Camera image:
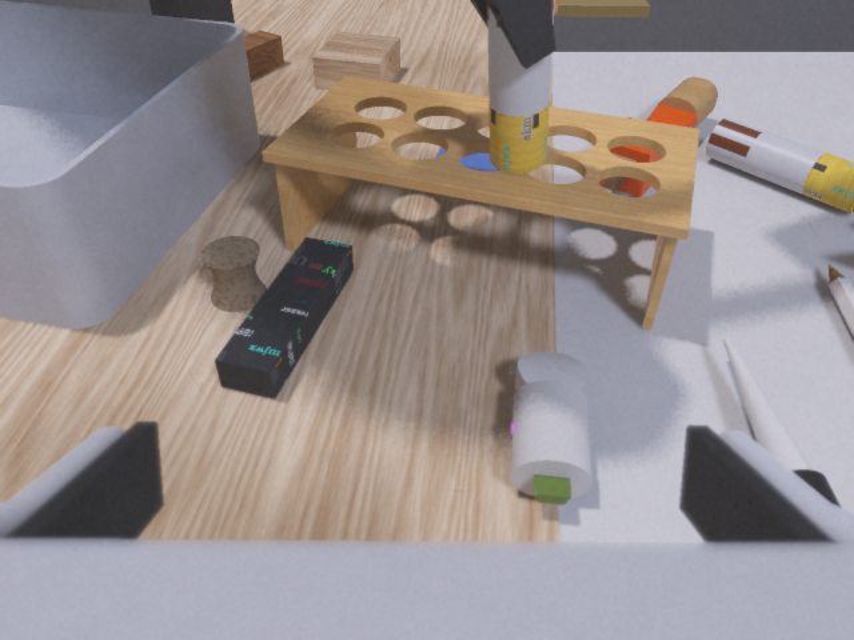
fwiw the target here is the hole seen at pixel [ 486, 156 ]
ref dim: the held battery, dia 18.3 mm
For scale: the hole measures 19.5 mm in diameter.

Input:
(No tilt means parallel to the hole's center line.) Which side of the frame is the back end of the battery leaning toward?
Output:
Left

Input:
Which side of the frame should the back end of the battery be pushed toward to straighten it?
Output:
Right

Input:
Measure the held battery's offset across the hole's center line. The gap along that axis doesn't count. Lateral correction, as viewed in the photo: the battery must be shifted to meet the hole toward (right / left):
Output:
Left

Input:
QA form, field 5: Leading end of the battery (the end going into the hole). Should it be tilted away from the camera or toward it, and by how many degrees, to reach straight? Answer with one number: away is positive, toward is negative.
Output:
-7°

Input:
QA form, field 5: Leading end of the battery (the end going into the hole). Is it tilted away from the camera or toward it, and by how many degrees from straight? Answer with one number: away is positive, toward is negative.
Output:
7°

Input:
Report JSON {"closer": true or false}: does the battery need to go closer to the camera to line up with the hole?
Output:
{"closer": false}

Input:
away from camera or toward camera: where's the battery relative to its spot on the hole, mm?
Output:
toward camera, 1.4 mm

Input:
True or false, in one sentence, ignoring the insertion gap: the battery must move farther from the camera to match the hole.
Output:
True, it must move farther from the camera.
